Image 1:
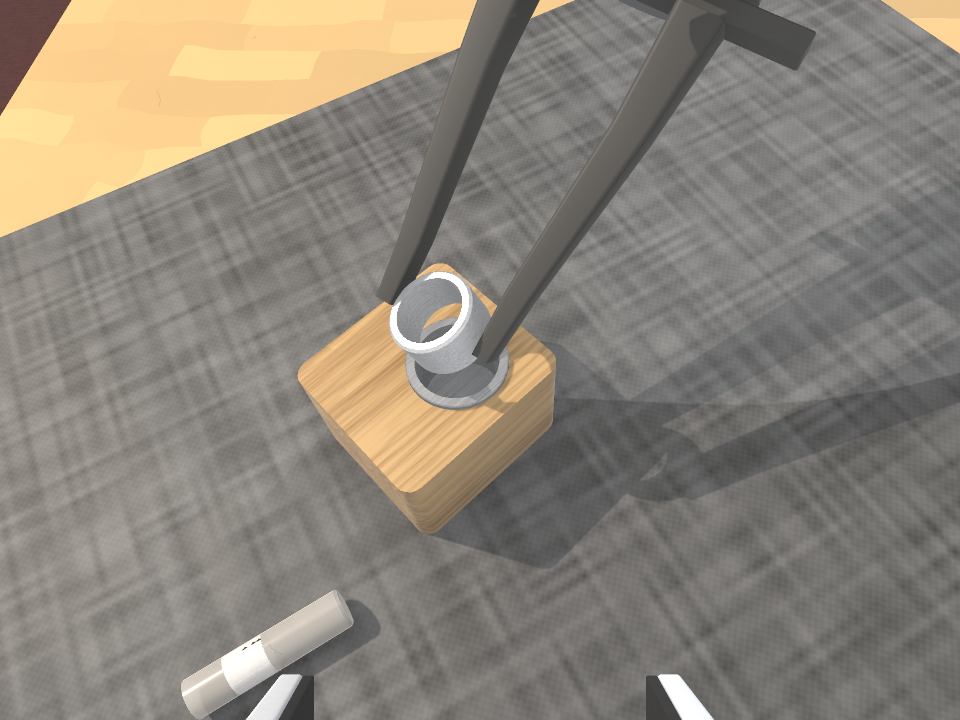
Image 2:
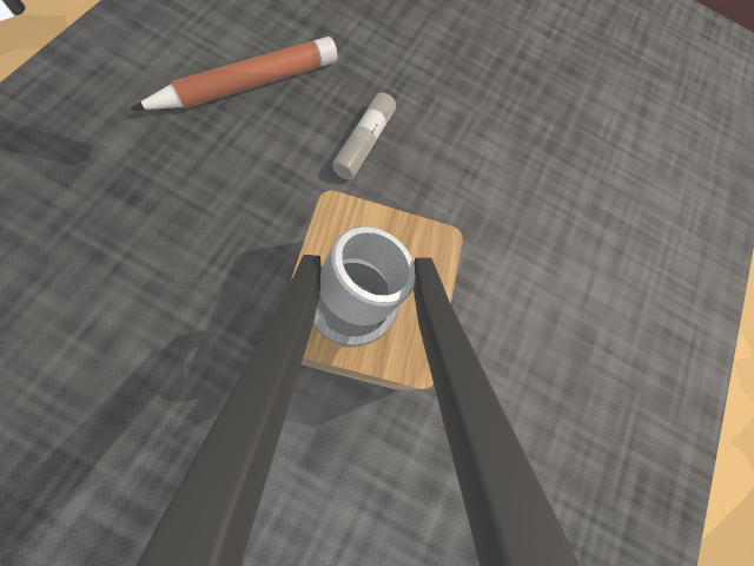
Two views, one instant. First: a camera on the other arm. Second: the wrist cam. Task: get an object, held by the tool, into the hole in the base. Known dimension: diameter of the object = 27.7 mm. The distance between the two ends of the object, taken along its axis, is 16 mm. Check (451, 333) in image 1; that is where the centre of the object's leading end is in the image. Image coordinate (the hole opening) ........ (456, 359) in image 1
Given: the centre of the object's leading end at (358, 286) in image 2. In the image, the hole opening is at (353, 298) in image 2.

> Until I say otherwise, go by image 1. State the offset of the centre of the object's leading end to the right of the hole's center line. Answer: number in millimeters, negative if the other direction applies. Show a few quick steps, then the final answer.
Lower end at (451, 333), hole at (456, 359)
Gap along the axis ≈ 16.5 mm
Pushed straight in, it lands at (456, 359)
Its miss has a component of 0.4 px to the left
Scale that way ≈ 2.98 px/mm
Offset = 0.4 / 2.98 = 0.1 mm
Final answer: -0.1

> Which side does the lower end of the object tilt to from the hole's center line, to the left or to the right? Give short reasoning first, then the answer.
Lower end at (451, 333)
10 mm back along its center line: (437, 318)
If it were straight, that would be at (447, 316)
The difference has a component of 10.9 px to the left
At about 3.31 px/mm, that's 10.9 / 3.31 = 3.3 mm
Its top leans asin(3.3 / 10) = 19° that way, so its lower end points to the right
Final answer: Right
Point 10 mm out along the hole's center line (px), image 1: (453, 344)
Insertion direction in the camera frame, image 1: [0.07, 0.49, 0.87]
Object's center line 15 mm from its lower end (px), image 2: (375, 263)
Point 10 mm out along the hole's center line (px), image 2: (356, 291)
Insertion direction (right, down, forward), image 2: [-0.15, 0.28, 0.95]
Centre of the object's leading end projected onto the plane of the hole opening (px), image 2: (354, 298)

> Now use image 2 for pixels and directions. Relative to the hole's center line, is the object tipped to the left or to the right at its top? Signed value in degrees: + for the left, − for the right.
-14

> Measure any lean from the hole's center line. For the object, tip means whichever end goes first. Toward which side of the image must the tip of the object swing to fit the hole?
Right
